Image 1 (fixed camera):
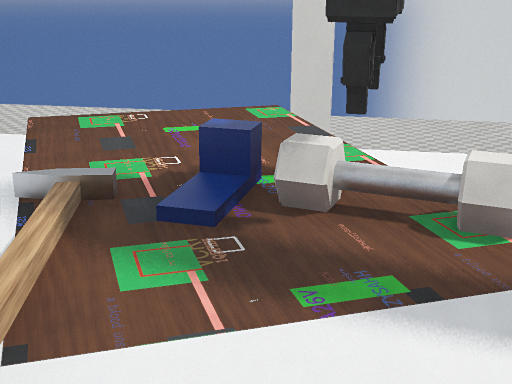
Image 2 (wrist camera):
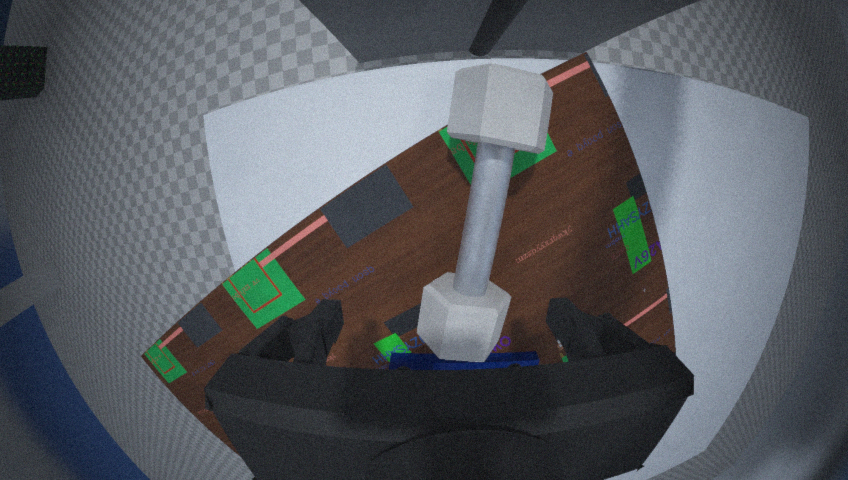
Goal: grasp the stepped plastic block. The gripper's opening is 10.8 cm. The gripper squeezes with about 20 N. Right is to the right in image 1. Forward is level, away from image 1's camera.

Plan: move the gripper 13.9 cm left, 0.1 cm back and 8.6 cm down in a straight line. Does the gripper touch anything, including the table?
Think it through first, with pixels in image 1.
Path of the gripper's tip: (364, 99) to (197, 197)
Height above the table: 8.8 cm to 0.3 cm
After 10.6 cm, a finger hits the stepped plastic block at (261, 121).
Answer: Yes
